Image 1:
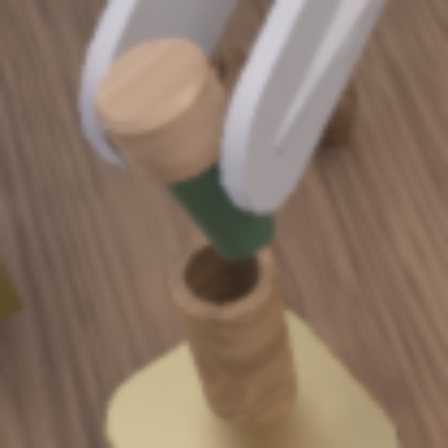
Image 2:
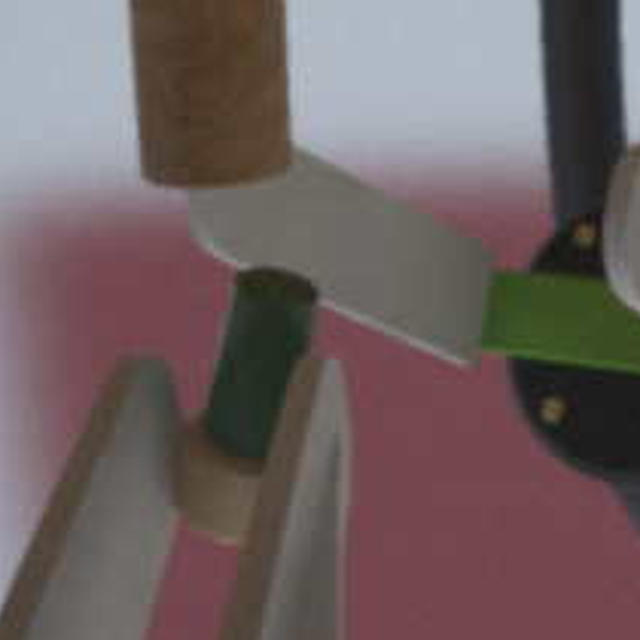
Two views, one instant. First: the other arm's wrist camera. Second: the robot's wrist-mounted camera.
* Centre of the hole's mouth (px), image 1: (222, 272)
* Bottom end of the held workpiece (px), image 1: (244, 232)
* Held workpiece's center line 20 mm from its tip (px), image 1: (182, 136)
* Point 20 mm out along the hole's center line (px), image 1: (201, 186)
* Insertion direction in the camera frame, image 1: [0.04, 0.45, 0.89]
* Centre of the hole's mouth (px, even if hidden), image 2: (217, 172)
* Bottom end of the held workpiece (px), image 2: (277, 286)
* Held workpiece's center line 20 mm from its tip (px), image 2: (247, 439)
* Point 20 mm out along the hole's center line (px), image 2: (231, 346)
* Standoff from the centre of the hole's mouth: 13 mm
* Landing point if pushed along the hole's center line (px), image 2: (269, 170)
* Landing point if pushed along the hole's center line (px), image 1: (256, 285)

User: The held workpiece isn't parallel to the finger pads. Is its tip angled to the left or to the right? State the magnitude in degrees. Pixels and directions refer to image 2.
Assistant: 16 degrees right

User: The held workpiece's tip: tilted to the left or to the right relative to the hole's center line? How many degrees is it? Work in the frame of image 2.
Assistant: 14 degrees right

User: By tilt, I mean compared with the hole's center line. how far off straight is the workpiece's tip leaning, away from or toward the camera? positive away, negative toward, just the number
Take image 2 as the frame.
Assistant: -9°

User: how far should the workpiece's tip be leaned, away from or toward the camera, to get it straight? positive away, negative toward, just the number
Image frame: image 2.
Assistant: +9°
